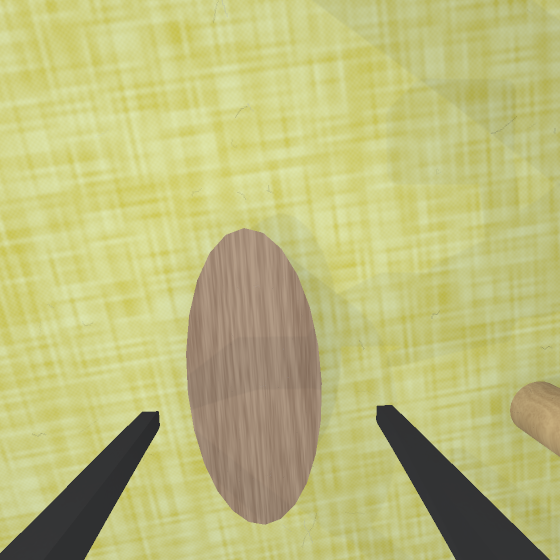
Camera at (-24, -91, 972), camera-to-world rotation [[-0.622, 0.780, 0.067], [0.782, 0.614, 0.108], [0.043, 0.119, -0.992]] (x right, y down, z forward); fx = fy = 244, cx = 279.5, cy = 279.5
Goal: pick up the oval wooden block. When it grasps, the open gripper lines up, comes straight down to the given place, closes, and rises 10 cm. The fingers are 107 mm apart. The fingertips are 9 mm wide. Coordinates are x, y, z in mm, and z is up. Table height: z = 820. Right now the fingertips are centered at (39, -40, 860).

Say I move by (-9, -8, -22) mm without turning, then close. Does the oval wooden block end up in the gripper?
Yes

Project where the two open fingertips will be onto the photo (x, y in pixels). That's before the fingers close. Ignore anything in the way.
(174, 371) and (360, 368)

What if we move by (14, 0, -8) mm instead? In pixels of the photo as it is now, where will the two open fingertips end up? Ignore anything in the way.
(150, 428) and (353, 422)

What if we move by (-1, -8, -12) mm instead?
(157, 393) and (356, 388)

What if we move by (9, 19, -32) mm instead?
(199, 411) and (368, 406)

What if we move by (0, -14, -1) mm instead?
(136, 401) and (355, 396)

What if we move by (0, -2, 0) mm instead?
(155, 415) and (372, 410)
